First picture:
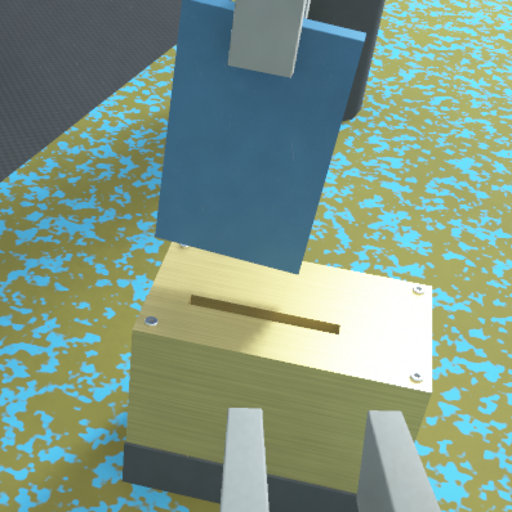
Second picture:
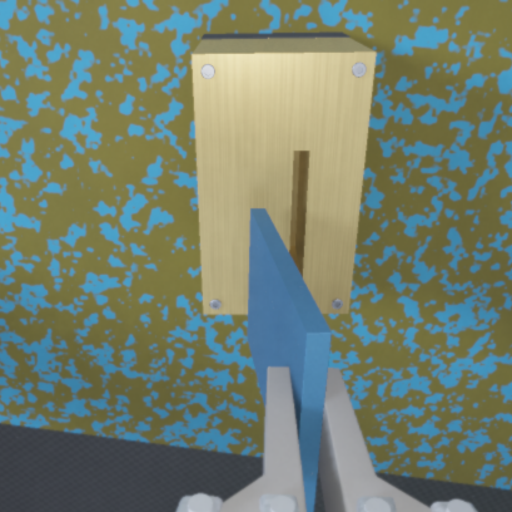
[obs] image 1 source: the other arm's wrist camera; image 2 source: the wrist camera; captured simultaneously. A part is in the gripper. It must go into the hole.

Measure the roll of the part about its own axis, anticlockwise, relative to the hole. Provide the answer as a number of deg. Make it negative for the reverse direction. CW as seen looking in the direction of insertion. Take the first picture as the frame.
-1

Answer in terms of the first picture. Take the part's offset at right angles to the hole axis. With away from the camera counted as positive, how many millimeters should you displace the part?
-18.6 mm

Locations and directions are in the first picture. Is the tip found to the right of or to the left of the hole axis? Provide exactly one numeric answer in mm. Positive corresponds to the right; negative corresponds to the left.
-16.8

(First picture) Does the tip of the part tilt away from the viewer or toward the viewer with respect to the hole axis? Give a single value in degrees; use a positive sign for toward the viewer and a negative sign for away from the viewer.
-7

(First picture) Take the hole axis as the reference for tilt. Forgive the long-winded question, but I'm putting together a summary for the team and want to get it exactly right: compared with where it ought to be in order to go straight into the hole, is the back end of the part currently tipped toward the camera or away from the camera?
Toward

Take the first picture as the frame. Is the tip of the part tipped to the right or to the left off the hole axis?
Left

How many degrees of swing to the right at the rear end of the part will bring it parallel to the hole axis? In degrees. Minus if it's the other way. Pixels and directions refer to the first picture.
-3

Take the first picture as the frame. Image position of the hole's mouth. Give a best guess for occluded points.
[263, 314]

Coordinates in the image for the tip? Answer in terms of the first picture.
[227, 251]

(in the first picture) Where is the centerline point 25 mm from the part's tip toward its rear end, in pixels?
[238, 199]

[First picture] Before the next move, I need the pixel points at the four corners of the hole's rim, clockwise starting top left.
[191, 294], [340, 324], [339, 334], [187, 303]

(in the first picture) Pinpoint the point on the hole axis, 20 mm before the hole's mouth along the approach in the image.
[271, 270]

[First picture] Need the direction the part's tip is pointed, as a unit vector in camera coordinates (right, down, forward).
[-0.13, 0.70, 0.70]

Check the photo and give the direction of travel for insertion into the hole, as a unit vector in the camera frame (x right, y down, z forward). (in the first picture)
[-0.09, 0.79, 0.61]

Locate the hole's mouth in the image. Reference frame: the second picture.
[298, 220]

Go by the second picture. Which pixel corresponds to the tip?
[255, 276]

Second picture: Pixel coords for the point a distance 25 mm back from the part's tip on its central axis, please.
[265, 304]

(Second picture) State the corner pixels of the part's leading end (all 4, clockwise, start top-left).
[250, 208], [265, 208], [260, 337], [247, 337]

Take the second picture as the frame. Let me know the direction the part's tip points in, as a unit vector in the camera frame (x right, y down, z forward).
[-0.10, -0.44, 0.89]

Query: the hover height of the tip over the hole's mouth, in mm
12.6

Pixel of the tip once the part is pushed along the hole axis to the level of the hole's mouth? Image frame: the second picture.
[255, 262]

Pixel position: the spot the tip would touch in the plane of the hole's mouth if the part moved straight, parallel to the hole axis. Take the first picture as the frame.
[224, 278]

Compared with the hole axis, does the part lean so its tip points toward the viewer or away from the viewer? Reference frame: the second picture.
Away

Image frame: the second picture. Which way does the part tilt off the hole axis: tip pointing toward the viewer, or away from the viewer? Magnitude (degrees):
2 degrees away

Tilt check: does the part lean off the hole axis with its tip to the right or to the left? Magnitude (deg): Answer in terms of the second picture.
7 degrees left

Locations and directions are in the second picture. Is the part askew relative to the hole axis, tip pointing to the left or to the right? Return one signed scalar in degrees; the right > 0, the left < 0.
-7

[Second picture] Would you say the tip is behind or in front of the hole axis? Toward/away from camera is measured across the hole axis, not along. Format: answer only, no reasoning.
Behind

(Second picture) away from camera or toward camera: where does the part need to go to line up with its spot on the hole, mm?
toward camera, 15.7 mm
